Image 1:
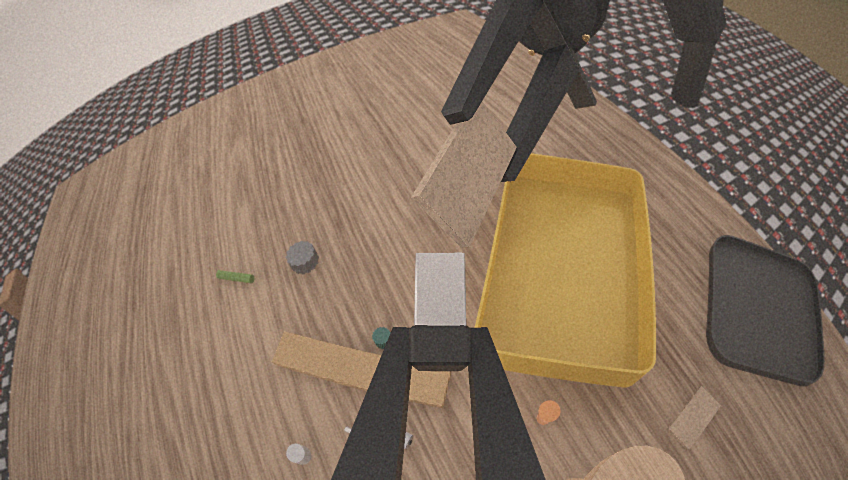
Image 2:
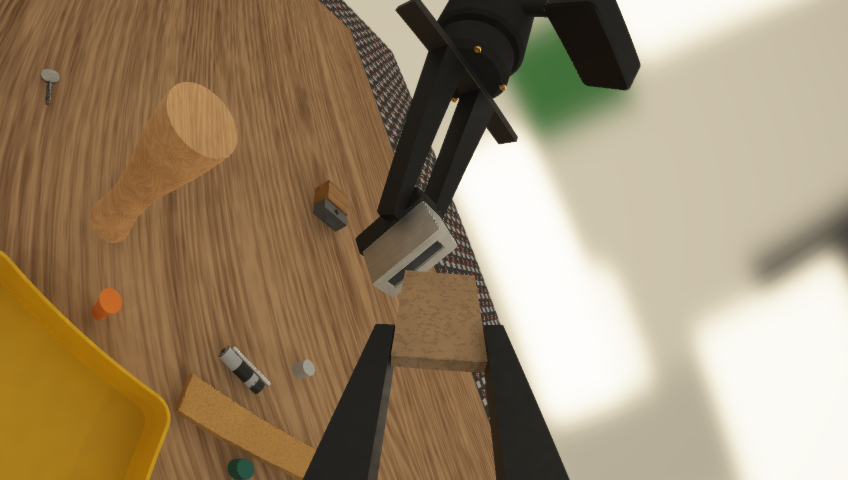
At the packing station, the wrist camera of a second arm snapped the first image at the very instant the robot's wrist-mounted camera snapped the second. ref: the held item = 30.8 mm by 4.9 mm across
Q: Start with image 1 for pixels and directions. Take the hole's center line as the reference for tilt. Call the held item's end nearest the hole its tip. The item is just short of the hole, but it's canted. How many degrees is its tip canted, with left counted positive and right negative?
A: +25°
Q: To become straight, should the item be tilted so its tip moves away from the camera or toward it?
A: It should be tilted so its tip moves away from the camera.
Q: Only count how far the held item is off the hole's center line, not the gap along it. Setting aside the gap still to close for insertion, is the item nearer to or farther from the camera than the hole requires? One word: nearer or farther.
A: nearer
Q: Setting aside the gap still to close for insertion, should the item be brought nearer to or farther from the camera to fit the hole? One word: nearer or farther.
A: farther
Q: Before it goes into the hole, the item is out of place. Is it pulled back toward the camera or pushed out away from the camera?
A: Pulled back
